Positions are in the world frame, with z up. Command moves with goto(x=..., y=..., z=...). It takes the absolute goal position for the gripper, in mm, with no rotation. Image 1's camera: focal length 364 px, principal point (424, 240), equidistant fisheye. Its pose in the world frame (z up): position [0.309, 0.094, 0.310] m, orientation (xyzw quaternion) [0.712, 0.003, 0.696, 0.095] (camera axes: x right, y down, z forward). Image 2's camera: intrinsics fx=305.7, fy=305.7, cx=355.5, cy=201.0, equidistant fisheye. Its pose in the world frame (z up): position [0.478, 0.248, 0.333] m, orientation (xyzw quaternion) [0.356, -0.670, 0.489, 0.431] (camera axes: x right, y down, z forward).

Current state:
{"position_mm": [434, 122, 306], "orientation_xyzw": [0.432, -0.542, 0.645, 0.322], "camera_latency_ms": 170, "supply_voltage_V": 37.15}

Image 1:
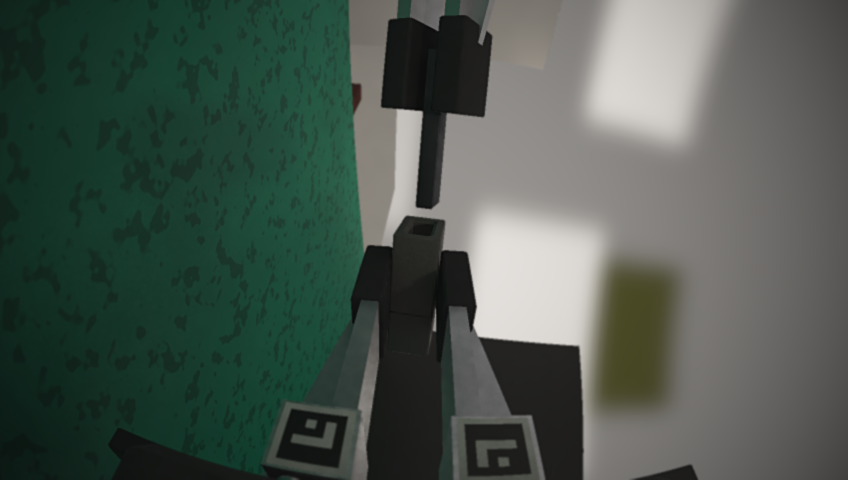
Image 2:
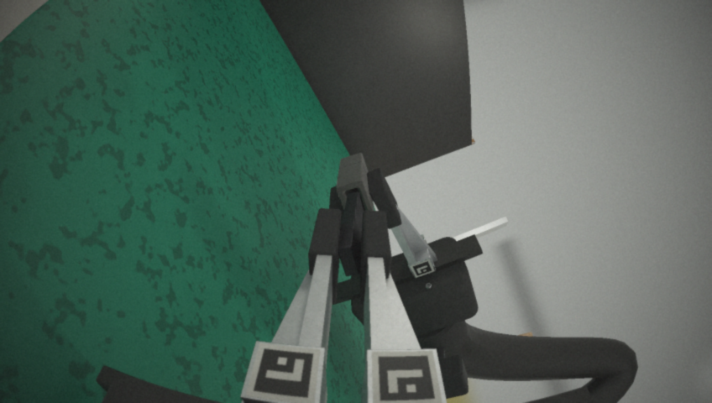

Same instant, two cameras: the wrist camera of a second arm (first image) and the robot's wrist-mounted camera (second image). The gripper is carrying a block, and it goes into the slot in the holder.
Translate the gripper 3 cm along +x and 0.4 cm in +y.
goto(x=464, y=126, z=306)

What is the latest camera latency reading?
170 ms
